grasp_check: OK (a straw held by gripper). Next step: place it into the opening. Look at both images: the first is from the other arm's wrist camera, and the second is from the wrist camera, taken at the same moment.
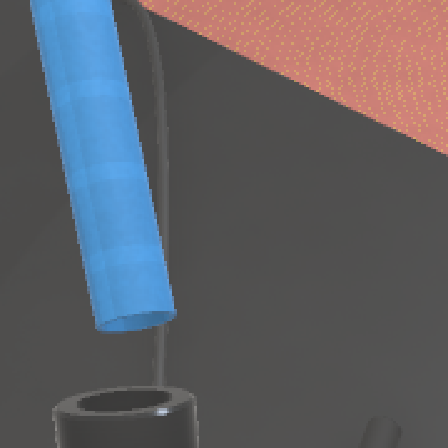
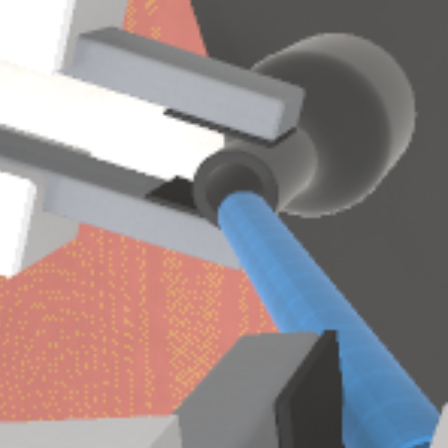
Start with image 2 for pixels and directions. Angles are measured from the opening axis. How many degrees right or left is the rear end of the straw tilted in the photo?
21° right.

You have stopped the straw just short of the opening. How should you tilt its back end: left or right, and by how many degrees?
Left, 21°

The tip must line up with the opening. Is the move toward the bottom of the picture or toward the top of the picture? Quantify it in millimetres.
up, 2.5 mm

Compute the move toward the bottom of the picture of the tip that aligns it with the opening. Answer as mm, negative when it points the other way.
-2.5

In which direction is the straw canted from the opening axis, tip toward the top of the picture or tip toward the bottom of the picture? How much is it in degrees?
down, 3°

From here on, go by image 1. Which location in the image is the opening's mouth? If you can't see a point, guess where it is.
(124, 400)

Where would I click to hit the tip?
(136, 322)

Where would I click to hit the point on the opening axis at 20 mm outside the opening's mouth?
(104, 197)

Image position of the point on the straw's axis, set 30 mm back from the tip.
(78, 42)

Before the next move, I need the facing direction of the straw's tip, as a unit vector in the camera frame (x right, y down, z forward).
[0.21, 0.98, -0.06]

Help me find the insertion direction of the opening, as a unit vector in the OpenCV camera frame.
[0.05, 0.96, 0.26]

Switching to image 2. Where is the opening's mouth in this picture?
(235, 192)

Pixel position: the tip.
(244, 216)

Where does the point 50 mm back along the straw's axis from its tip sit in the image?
(287, 279)

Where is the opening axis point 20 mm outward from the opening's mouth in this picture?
(200, 219)

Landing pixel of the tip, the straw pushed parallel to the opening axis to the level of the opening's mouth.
(255, 206)

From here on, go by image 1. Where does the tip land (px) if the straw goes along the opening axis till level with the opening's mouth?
(143, 391)
